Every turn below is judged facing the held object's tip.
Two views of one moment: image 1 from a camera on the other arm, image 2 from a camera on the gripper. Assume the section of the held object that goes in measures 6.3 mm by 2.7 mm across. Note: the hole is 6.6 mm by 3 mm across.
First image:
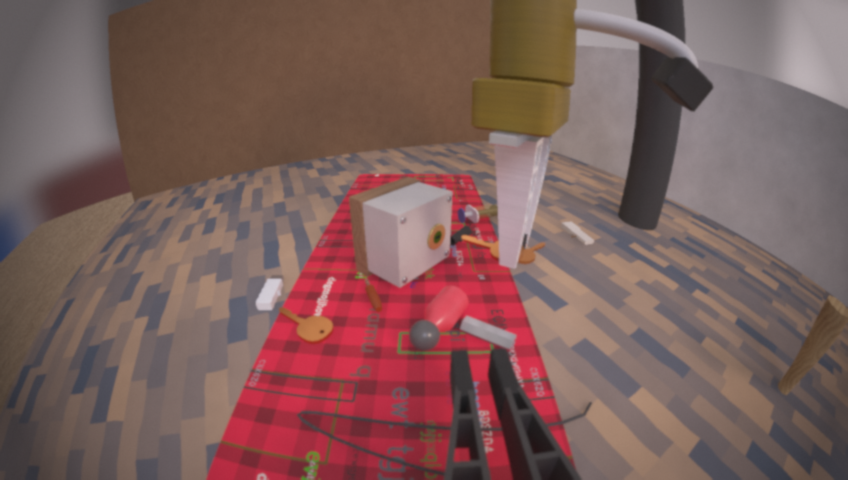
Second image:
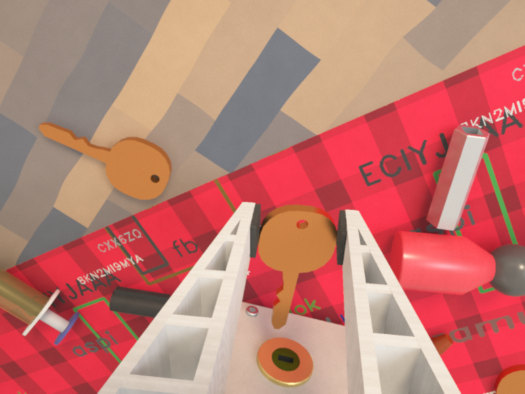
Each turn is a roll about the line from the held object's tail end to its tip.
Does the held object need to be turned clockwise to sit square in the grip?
no

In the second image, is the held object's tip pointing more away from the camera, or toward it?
away
